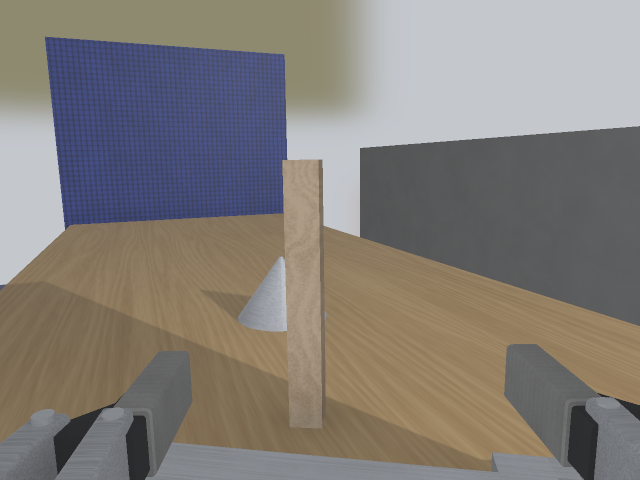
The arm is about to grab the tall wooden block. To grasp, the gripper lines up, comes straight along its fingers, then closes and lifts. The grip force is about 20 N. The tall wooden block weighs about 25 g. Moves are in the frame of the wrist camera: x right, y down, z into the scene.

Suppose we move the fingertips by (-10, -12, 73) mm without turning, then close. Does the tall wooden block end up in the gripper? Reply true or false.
false

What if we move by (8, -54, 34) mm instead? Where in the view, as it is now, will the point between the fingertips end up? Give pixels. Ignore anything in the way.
(365, 203)

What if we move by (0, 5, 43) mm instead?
(342, 354)

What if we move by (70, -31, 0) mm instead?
(580, 270)
